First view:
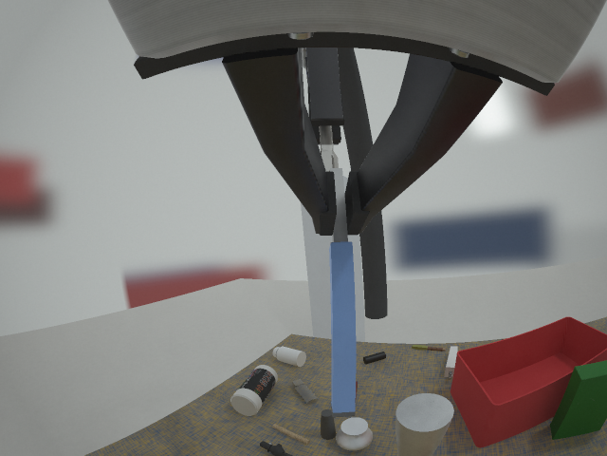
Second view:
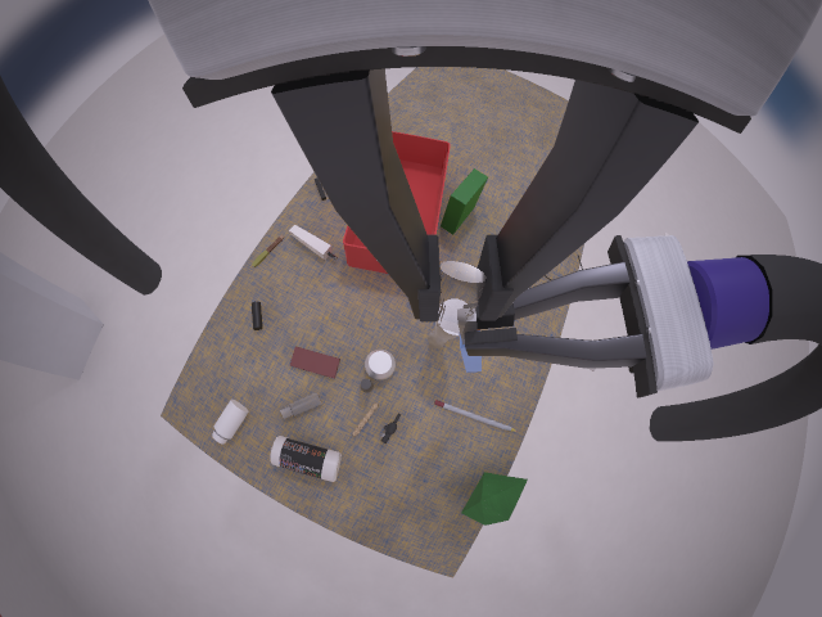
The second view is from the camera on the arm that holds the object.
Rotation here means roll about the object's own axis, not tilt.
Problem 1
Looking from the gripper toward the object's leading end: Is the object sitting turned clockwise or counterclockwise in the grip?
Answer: Clockwise
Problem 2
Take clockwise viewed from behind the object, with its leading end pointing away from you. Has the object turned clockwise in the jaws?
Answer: Yes
